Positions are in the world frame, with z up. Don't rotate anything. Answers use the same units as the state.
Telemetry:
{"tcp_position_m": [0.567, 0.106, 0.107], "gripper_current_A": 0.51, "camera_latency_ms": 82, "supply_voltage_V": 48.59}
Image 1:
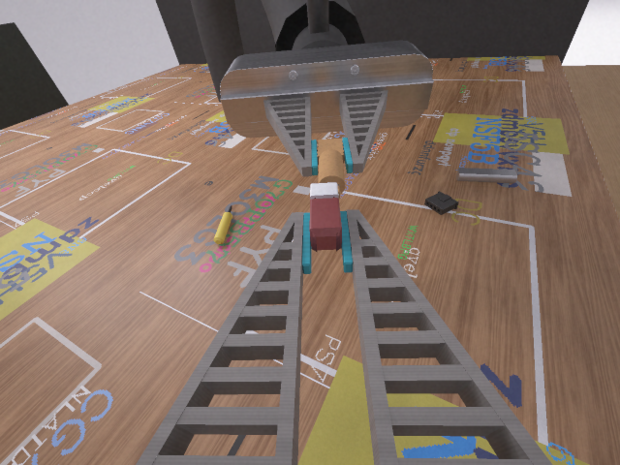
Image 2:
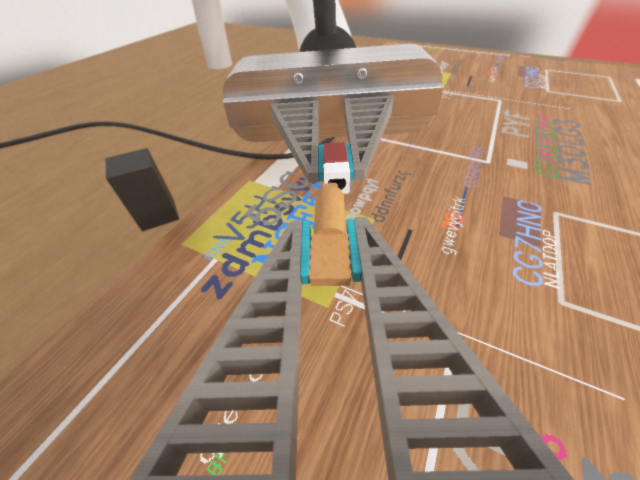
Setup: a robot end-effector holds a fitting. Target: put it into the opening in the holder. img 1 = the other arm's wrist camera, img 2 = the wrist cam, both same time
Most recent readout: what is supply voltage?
48.59 V
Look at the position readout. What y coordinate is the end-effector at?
0.106 m
